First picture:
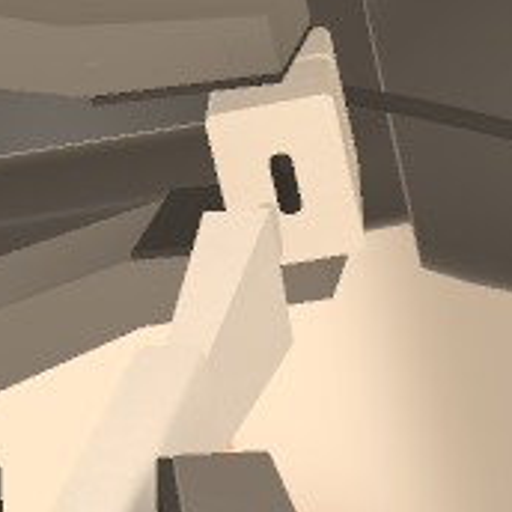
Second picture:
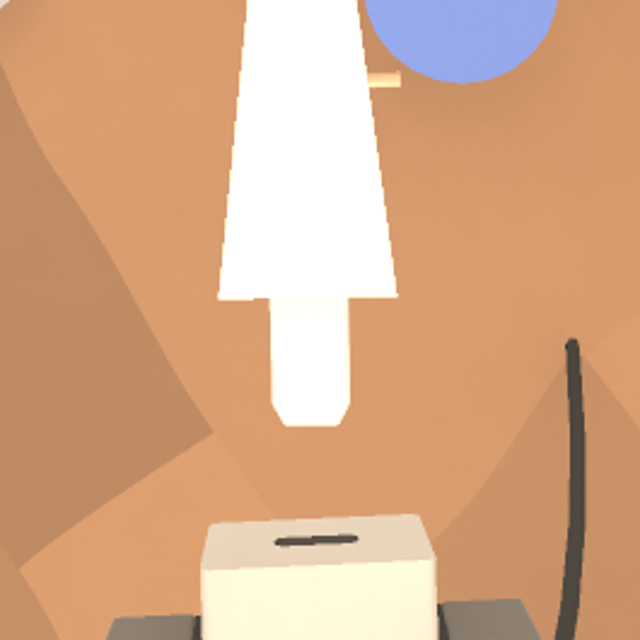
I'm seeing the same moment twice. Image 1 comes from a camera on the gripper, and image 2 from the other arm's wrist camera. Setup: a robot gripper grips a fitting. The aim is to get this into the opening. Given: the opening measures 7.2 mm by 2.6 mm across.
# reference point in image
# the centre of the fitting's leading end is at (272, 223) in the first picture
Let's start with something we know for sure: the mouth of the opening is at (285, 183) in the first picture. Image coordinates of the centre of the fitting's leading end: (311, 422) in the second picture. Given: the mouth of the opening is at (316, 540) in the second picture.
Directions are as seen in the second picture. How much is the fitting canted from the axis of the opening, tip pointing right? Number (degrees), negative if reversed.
-1
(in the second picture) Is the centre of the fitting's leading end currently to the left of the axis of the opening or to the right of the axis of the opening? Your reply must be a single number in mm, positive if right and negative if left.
0.0
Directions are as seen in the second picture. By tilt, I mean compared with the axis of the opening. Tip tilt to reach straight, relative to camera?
11° toward the camera.
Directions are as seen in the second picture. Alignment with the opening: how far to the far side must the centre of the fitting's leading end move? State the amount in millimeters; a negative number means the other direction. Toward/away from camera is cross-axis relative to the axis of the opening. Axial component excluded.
1.3
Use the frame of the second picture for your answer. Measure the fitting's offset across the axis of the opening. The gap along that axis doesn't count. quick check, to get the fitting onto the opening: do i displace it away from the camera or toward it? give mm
away from the camera, 1.3 mm
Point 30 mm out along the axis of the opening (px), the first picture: (282, 312)
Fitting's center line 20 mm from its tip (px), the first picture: (229, 321)
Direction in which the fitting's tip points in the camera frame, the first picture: [0.29, -0.28, 0.91]
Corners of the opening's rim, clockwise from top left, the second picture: (273, 538), (358, 534), (359, 542), (273, 546)
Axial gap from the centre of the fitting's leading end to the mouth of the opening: 10.0 mm
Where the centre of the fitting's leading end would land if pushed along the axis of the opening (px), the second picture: (316, 544)
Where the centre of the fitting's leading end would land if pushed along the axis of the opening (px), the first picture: (274, 185)
